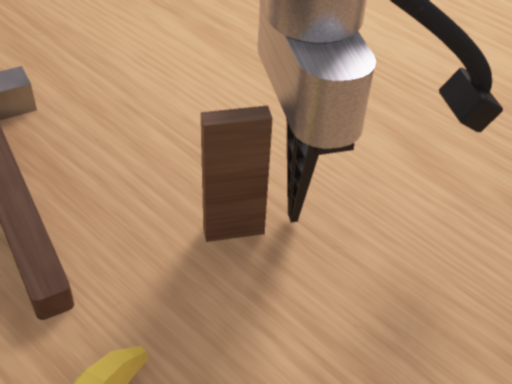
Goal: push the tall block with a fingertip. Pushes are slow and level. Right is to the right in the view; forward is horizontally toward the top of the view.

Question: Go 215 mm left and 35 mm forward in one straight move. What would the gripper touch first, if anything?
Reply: The tall block
